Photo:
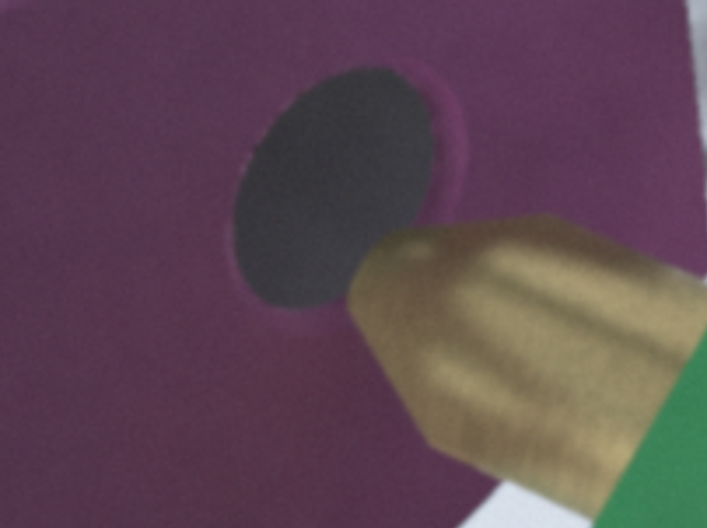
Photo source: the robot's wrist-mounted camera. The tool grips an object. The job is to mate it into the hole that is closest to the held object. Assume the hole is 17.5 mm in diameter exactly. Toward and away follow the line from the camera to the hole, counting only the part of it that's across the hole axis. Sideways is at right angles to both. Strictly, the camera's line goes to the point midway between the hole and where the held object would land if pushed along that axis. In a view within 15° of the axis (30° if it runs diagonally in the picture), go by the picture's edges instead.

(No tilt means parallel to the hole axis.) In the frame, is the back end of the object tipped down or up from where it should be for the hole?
down
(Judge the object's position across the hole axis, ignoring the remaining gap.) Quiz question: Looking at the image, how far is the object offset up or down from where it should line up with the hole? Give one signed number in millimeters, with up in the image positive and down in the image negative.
-4.3 mm
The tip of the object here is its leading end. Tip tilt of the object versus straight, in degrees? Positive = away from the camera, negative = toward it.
-20°
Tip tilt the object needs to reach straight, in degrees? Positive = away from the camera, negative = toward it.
+20°
